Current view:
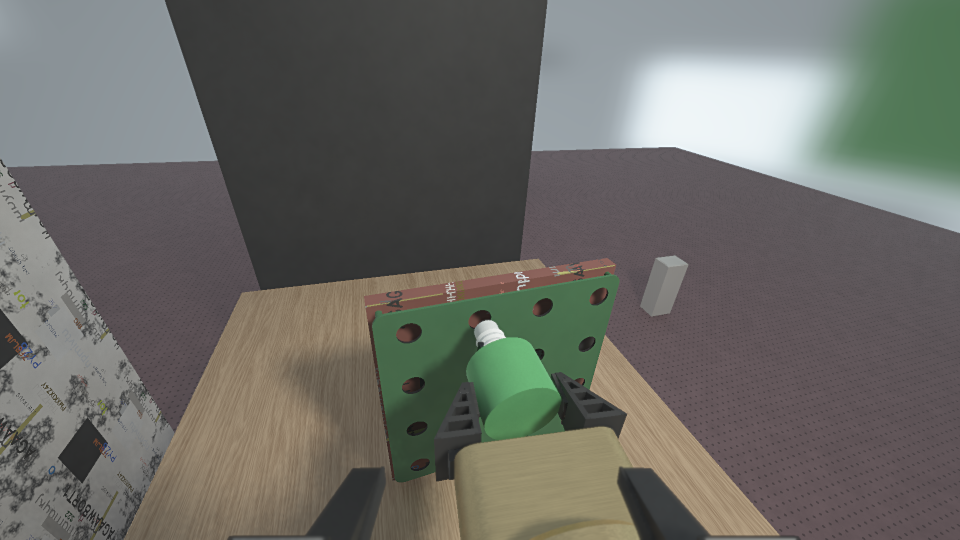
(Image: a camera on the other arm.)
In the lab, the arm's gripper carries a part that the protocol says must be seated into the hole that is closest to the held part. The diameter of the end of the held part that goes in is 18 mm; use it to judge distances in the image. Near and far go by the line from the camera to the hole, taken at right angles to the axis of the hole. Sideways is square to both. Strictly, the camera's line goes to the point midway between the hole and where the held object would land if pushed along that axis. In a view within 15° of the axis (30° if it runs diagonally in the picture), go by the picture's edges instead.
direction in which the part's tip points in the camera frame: [-0.29, -0.56, 0.78]
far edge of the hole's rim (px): [484, 327]
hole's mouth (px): [480, 319]
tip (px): [485, 329]
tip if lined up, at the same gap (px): [484, 327]

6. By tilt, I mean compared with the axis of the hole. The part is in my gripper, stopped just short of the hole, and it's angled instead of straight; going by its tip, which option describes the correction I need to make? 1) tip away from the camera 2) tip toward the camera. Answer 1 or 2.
1

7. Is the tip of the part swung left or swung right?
It's swung right.
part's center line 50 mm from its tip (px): [509, 383]
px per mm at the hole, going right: 1.3
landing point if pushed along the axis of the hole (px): [481, 321]
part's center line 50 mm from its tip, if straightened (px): [513, 379]

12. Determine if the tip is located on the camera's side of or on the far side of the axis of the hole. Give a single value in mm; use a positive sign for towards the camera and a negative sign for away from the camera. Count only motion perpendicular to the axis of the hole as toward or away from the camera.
-1.8
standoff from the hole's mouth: 9.6 mm

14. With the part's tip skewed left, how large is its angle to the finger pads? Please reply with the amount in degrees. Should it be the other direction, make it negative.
+7.5
